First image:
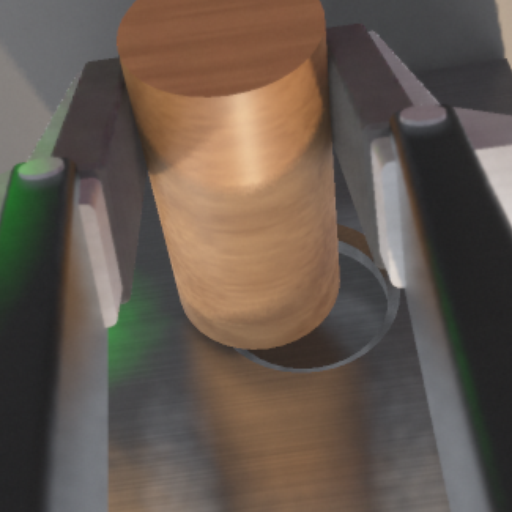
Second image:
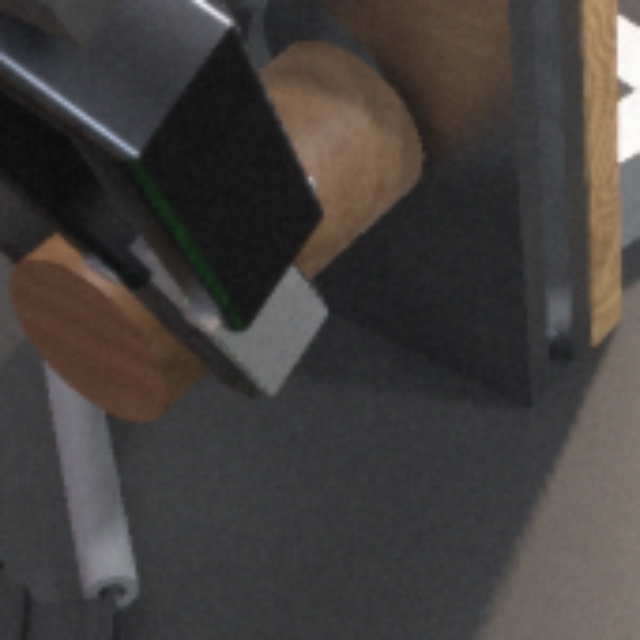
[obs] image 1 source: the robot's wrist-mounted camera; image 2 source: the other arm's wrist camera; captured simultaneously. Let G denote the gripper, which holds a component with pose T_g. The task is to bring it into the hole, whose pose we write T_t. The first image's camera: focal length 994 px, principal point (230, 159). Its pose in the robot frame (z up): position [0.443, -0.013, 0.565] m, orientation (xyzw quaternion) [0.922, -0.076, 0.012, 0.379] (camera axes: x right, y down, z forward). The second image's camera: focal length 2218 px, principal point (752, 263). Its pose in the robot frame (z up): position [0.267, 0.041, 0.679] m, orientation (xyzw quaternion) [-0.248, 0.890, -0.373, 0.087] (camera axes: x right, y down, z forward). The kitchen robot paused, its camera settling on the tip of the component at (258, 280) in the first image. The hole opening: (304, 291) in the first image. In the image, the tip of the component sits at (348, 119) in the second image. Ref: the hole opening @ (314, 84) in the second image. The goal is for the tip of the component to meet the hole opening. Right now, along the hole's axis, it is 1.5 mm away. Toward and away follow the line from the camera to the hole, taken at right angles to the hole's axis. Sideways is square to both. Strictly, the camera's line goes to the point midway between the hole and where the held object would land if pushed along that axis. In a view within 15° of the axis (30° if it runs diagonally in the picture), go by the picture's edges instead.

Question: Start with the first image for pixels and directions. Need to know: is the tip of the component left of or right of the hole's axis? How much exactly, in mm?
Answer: 7.3 mm left
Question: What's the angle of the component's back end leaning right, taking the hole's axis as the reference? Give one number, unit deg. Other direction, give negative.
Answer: 1
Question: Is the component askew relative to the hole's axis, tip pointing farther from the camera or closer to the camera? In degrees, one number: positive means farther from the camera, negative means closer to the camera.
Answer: 1
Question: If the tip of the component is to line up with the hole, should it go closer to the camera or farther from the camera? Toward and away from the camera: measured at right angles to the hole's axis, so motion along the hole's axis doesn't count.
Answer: Closer
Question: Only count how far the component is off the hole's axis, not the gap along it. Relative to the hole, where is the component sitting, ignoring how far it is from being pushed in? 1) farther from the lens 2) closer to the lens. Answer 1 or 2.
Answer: 1
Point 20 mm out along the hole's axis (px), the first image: (294, 212)
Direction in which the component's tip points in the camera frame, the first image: [0.11, 0.69, 0.71]
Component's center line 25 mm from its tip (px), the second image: (236, 215)
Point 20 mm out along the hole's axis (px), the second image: (226, 160)
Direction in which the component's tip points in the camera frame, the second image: [0.52, -0.58, 0.63]
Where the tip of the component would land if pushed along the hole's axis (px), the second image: (355, 113)
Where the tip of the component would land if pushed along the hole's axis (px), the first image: (259, 286)
